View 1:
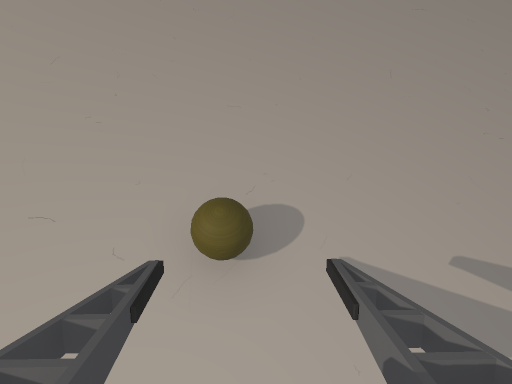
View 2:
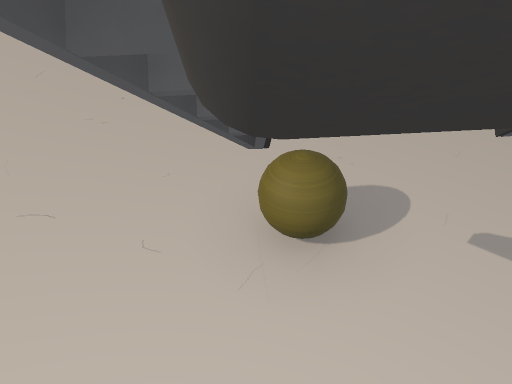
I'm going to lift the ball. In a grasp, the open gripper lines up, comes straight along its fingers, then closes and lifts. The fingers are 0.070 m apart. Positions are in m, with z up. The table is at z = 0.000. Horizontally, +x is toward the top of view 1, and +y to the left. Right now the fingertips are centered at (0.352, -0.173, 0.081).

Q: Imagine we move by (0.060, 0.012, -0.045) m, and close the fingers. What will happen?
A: It slips out of the fingers as they lift.
